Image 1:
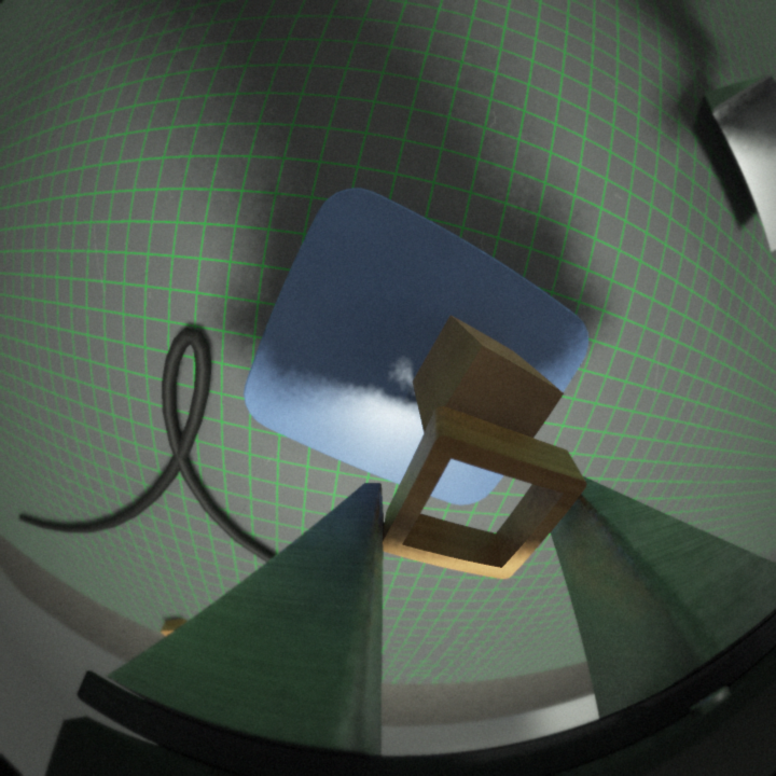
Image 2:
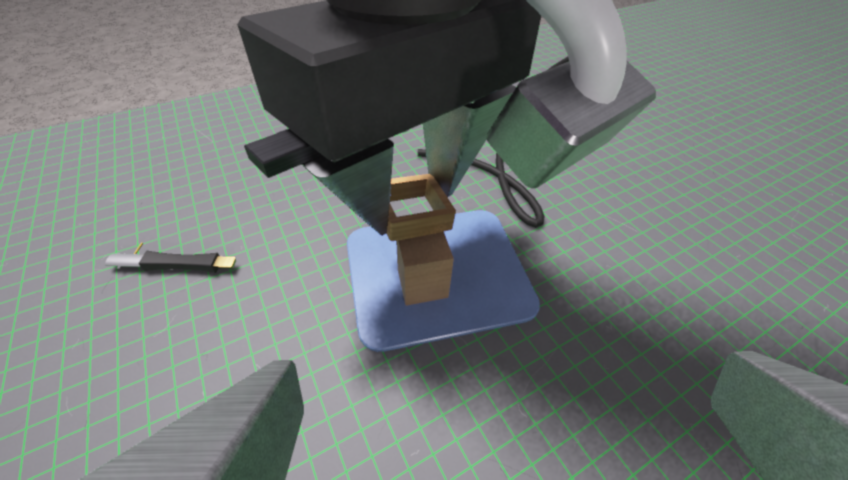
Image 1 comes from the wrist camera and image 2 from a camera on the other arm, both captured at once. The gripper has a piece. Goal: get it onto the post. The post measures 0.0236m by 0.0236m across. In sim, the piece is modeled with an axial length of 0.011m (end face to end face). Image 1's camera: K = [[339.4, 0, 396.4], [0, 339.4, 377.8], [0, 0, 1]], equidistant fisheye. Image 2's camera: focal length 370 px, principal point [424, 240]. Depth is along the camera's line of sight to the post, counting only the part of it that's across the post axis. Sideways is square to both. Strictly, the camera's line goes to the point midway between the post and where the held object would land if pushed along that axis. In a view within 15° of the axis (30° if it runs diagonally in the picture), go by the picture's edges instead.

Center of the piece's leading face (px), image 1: [475, 487]
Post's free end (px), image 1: [497, 416]
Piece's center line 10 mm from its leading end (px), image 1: [480, 518]
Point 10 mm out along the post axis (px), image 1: [512, 439]
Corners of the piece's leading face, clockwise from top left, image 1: [437, 403], [570, 450], [501, 545], [384, 514]
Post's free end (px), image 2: [423, 243]
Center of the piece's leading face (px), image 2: [411, 214]
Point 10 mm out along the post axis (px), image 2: [424, 229]
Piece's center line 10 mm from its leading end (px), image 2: [412, 198]
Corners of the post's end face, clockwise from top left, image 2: [395, 229], [441, 222], [453, 258], [404, 266]
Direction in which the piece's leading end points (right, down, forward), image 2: [-0.10, 0.72, 0.69]
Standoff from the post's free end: 0.5 cm
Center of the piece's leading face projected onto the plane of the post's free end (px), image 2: [411, 221]
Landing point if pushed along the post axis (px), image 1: [470, 473]
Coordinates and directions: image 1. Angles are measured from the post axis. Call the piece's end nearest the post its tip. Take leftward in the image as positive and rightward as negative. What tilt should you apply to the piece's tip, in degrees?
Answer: 7°
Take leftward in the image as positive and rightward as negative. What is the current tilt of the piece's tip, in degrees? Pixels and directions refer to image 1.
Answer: -7°
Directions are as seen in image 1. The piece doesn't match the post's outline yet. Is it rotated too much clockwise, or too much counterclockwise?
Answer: It's rotated too much counterclockwise.
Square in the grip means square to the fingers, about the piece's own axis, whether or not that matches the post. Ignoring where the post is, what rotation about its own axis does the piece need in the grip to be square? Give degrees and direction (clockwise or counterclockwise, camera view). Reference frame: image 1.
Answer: 21° counterclockwise
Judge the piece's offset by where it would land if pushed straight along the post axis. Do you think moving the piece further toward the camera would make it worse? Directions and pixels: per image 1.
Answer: No
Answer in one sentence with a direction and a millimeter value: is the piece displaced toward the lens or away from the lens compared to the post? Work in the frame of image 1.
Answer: It is displaced 11 mm away from the lens.
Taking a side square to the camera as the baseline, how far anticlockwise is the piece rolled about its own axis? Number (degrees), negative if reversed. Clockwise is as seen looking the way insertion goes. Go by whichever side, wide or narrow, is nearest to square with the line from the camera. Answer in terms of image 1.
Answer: -34
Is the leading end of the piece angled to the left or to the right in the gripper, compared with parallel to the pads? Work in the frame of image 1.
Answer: Right
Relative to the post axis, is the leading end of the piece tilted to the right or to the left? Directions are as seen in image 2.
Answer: Left
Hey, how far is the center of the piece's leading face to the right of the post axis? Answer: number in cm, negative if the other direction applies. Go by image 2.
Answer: -0.6
